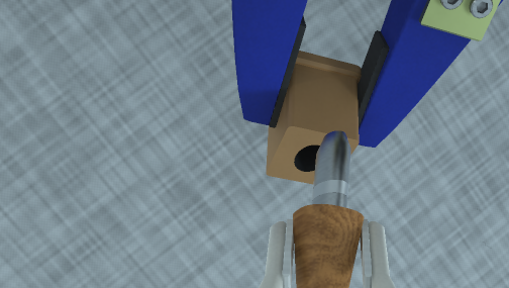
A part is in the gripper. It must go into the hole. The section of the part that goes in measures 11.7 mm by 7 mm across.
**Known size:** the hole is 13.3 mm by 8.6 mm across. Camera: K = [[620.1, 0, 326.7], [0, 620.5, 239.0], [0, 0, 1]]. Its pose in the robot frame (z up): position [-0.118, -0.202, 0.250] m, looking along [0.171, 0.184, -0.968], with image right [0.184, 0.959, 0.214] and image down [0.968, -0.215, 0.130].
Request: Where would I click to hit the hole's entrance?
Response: (310, 158)
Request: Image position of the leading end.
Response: (334, 137)
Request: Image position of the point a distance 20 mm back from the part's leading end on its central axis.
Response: (328, 216)
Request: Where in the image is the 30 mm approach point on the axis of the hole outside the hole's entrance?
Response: (309, 257)
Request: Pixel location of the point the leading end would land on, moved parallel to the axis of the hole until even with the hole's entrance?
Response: (334, 107)
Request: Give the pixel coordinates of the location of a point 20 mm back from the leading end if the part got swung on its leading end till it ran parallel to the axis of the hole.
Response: (335, 210)
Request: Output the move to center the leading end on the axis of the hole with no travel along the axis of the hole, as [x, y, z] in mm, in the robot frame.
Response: [11.8, -4.7, -18.7]
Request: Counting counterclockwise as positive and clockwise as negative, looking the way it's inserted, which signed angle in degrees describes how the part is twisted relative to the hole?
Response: -8°
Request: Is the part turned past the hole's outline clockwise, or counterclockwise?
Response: clockwise
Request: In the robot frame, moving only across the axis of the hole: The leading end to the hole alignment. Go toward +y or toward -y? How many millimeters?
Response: 4.7 mm -y
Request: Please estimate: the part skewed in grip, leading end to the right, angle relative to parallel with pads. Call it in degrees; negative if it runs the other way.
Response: 4
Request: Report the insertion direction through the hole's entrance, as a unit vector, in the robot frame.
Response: [-0.78, 0.28, -0.56]
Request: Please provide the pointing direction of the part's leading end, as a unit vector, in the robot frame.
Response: [-0.85, 0.33, -0.40]
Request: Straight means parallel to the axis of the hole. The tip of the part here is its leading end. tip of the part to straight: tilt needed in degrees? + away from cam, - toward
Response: +10°
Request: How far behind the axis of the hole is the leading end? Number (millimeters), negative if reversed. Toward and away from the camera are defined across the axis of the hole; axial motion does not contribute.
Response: -21.7
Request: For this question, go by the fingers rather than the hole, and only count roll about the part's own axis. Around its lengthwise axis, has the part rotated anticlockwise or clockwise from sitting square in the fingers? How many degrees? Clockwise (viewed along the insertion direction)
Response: 27° clockwise
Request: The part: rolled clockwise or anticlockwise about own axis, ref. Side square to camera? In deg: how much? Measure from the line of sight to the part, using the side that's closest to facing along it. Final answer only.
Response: 26° clockwise
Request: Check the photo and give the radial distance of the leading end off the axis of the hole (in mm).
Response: 22.5
